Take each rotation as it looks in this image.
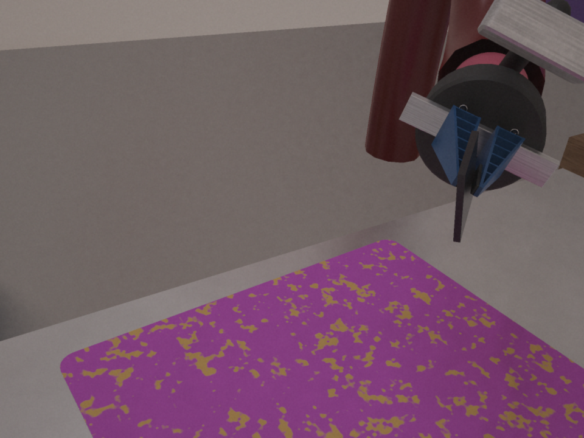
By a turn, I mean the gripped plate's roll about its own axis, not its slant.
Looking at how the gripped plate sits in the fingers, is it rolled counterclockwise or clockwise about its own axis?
Counterclockwise
